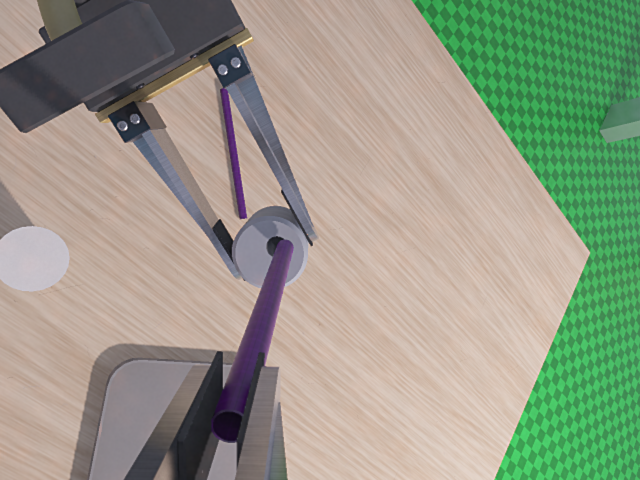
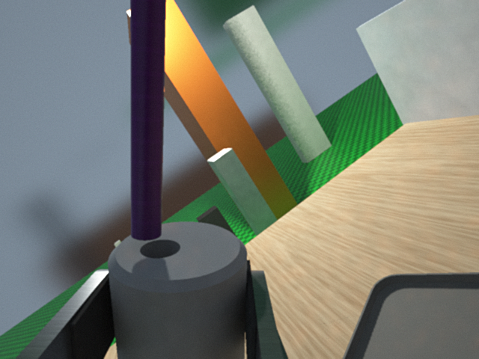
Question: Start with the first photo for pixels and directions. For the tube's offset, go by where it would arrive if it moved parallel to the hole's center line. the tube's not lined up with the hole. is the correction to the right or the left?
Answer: to the left

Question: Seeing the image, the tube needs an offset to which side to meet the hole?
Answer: The left

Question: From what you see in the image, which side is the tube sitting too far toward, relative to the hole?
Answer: The right

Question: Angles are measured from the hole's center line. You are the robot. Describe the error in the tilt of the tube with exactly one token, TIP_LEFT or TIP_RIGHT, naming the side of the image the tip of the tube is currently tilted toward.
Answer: TIP_RIGHT

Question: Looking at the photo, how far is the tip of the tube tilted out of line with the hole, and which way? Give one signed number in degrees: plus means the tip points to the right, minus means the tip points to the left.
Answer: 1.9°

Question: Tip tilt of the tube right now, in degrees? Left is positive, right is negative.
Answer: -1.9°

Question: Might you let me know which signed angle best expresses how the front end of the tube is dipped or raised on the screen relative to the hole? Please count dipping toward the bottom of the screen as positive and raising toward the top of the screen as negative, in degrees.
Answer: -3.6°

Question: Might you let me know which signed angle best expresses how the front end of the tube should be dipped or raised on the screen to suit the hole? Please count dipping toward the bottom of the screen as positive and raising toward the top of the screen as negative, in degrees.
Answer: +3.6°
